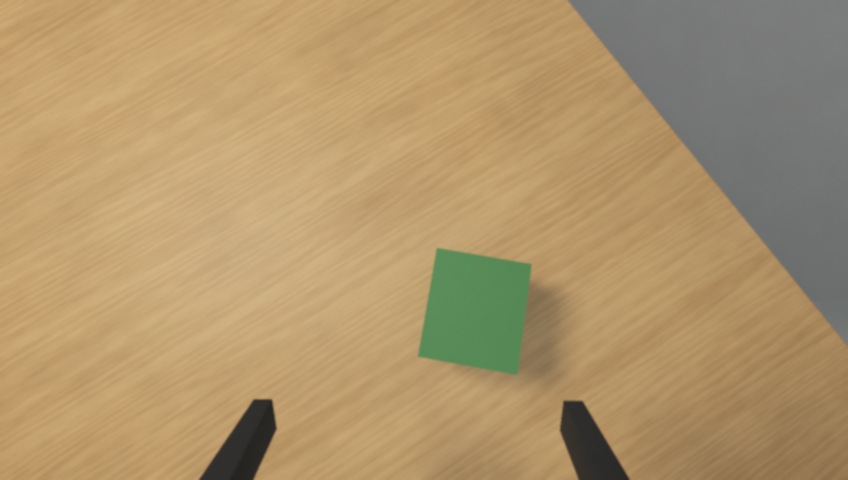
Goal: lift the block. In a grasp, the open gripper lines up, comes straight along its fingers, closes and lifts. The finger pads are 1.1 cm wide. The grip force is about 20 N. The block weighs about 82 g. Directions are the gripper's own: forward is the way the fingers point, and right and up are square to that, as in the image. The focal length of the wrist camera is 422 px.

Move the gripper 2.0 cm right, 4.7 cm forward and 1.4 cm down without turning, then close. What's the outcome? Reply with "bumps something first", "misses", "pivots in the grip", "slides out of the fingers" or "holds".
misses

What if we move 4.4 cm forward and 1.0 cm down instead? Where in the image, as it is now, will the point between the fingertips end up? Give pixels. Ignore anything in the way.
(420, 355)

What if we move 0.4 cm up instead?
(417, 404)

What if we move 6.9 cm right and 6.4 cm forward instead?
(584, 307)

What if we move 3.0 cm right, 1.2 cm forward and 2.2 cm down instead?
(510, 445)

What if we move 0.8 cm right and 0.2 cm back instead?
(445, 419)

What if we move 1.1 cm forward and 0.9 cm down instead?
(418, 413)

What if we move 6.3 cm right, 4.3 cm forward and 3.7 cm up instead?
(598, 242)

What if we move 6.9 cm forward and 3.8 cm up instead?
(421, 219)
